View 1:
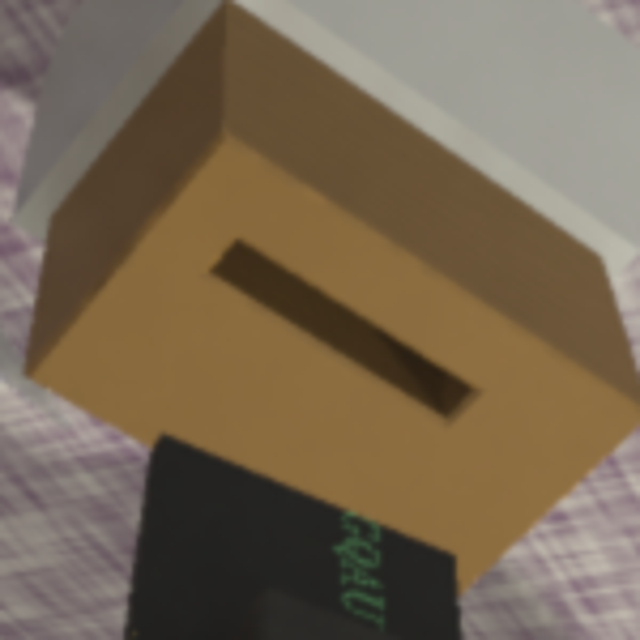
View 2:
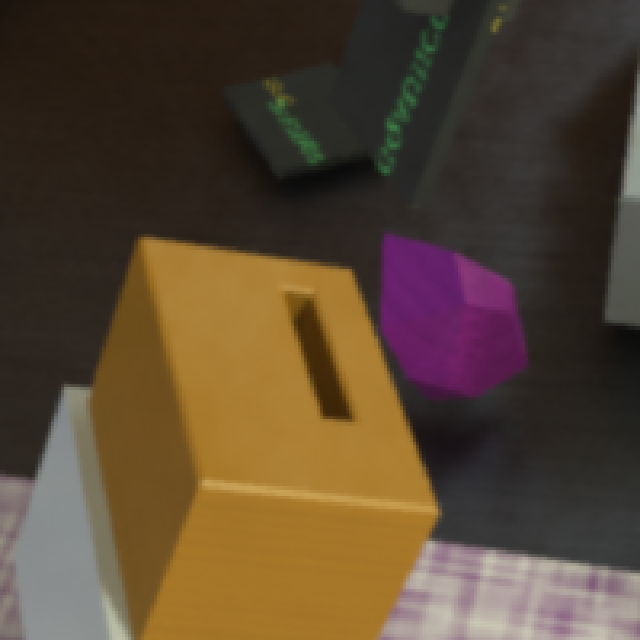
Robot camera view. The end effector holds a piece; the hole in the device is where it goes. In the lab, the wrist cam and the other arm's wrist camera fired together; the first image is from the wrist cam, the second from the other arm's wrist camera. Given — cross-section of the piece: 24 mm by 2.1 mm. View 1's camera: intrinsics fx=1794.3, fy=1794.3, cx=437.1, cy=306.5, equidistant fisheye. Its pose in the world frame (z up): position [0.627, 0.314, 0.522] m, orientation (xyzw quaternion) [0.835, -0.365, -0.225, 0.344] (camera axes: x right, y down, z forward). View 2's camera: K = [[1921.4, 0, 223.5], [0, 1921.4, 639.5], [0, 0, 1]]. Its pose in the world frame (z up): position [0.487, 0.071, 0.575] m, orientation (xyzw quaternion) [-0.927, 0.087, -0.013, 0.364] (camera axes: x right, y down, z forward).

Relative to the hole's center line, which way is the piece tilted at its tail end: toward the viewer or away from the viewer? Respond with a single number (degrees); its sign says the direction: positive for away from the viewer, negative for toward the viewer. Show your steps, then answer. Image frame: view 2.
If it were straight, the piece would be seen about 63° from end-on
It's seen about 66° from end-on
Its tail end leans 66 - 63 = 3° away from the viewer, so its leading end points toward the viewer
So: 3
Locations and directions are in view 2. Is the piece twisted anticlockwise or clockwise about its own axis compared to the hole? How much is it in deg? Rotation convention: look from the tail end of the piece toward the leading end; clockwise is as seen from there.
anticlockwise, 10°
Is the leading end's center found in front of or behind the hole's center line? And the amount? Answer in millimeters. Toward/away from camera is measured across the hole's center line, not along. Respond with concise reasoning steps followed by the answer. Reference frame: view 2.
View 2: leading end at (374, 153), hole at (318, 351)
View 1: leading end at (305, 503), hole at (345, 335)
Let g be the gap along the axis, d the offset away from view 2's camera, and s the offset to the right in view 2
s ≈ -2.6 mm
In view 2 it looks 23.6 mm out along the axis: 0.84 g + 0.54 d = 23.6
In view 1 it looks 12.0 mm out along the axis: 0.56 g - 0.76 d - 0.32 s = 12.0
Solving: g = 25.5 mm, d = 4.1 mm
So: behind, 4.1 mm
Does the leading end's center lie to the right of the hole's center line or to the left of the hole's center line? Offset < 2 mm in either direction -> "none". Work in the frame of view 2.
left
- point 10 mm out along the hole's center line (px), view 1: (351, 404)
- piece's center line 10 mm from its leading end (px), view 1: (303, 591)
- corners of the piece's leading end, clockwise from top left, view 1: (161, 430), (455, 552), (441, 572), (149, 451)
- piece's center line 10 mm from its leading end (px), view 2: (403, 75)
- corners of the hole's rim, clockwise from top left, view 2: (283, 286), (312, 291), (355, 420), (324, 416)
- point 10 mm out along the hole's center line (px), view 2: (344, 285)
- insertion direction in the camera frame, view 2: [-0.29, 0.69, 0.66]
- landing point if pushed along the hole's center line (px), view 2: (305, 326)
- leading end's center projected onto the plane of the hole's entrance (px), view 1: (295, 312)
